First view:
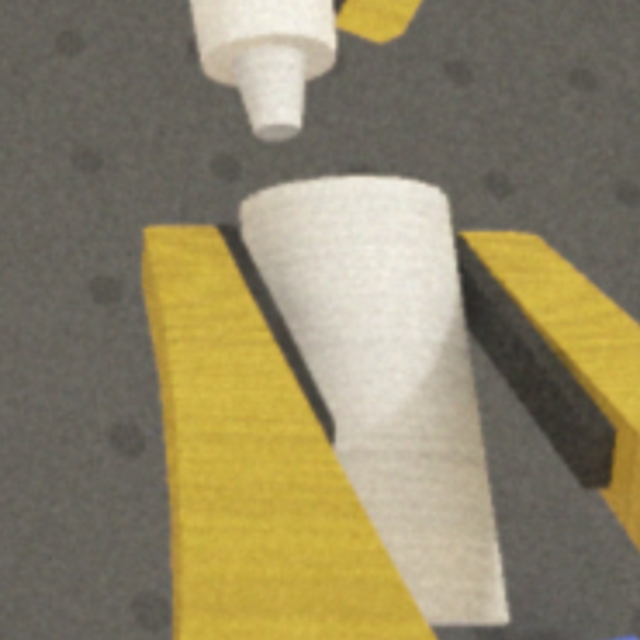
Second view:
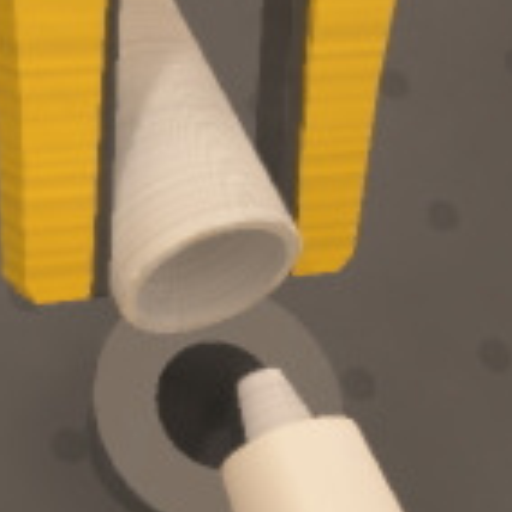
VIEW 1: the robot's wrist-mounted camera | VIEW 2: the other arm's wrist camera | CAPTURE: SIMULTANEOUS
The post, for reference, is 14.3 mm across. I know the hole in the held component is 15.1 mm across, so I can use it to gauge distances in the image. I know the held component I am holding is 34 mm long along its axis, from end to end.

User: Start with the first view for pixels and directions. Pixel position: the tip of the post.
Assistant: (277, 131)
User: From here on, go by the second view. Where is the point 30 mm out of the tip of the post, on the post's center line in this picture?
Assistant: (151, 124)
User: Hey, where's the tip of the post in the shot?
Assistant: (258, 379)
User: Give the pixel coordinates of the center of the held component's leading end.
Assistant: (211, 278)
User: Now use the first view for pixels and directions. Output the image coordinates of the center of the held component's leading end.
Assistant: (341, 202)
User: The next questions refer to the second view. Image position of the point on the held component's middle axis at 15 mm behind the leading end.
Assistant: (152, 158)
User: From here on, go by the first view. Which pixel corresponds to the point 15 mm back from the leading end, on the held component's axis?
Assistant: (361, 373)
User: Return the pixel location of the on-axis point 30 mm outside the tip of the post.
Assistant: (318, 457)
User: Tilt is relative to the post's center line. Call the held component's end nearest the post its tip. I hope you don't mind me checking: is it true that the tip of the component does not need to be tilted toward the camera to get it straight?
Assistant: Yes
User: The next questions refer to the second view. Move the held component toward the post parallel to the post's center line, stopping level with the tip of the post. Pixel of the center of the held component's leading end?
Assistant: (245, 359)
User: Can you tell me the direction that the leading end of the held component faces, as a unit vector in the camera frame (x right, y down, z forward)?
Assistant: [0.27, 0.77, -0.58]
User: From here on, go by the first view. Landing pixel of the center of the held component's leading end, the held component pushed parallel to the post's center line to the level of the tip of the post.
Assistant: (328, 112)
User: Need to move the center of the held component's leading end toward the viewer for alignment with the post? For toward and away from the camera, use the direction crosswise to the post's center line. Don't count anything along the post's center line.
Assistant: No
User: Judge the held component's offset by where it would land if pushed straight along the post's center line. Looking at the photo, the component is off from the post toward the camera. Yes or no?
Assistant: Yes
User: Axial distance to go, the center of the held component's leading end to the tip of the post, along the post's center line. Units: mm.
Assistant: 9 mm
